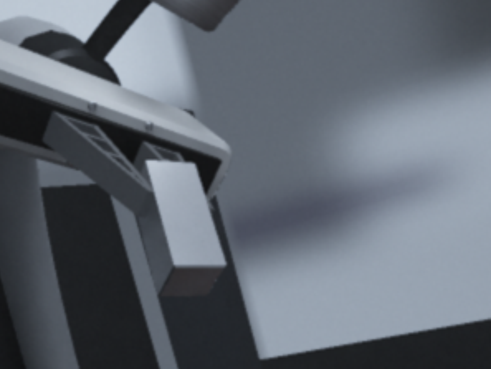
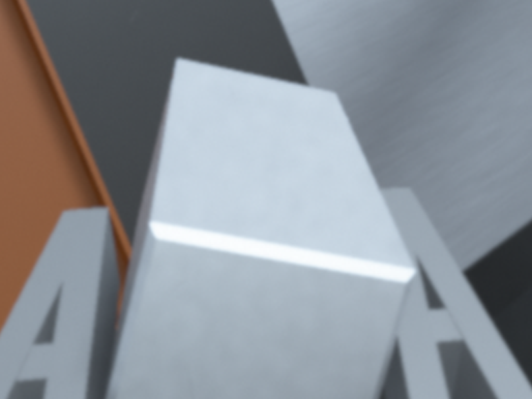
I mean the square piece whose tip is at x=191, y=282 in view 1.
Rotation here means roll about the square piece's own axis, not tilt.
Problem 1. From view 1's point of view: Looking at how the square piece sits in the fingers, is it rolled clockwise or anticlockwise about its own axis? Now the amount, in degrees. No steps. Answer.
Anticlockwise, 16°

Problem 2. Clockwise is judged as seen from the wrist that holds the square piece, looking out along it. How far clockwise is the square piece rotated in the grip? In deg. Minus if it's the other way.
16

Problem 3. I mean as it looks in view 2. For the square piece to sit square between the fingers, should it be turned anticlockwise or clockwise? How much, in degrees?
Anticlockwise, 16°
